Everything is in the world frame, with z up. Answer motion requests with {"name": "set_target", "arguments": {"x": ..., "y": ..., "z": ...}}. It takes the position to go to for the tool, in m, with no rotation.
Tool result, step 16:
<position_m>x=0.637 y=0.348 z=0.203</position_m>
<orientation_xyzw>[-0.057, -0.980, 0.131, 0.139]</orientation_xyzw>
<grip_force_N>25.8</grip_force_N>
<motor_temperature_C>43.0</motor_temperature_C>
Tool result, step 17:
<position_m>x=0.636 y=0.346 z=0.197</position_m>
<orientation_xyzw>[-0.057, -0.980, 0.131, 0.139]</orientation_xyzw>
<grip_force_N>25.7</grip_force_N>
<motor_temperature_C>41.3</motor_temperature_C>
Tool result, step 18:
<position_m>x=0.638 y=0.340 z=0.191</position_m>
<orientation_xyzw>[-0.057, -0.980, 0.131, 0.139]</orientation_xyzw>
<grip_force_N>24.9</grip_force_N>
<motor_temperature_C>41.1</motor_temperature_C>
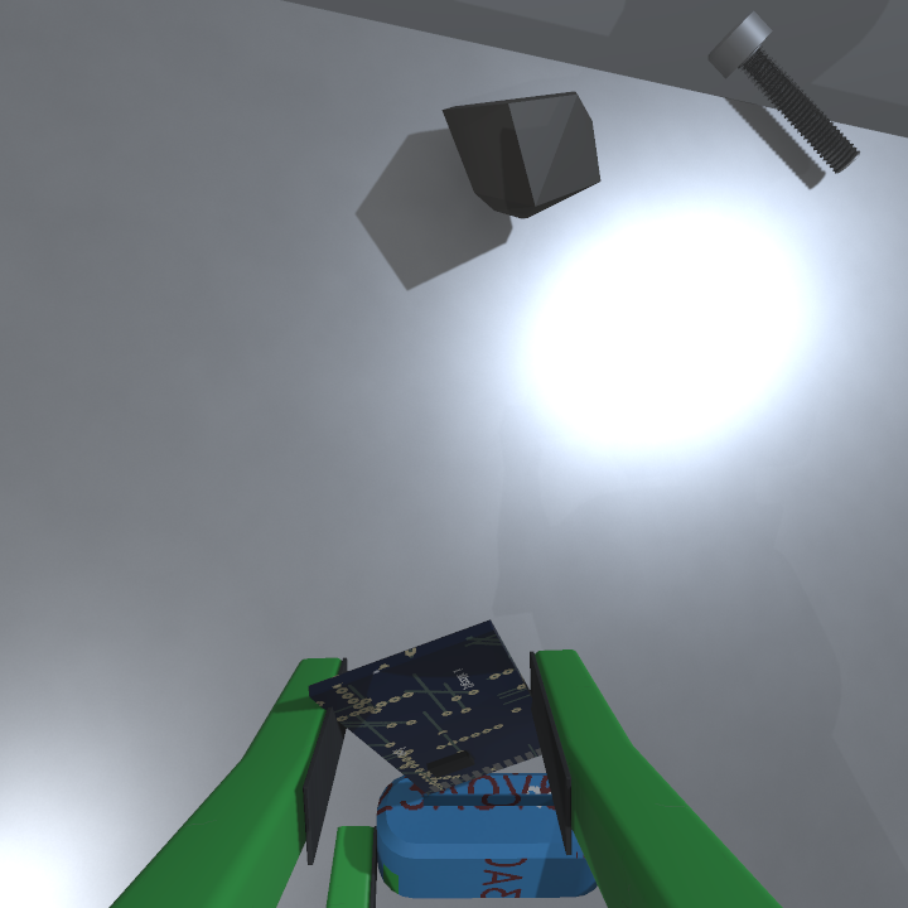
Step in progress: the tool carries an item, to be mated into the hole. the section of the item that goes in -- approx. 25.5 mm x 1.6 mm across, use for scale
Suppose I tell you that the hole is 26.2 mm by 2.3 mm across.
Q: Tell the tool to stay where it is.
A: {"name": "set_target", "arguments": {"x": 0.638, "y": 0.340, "z": 0.191}}
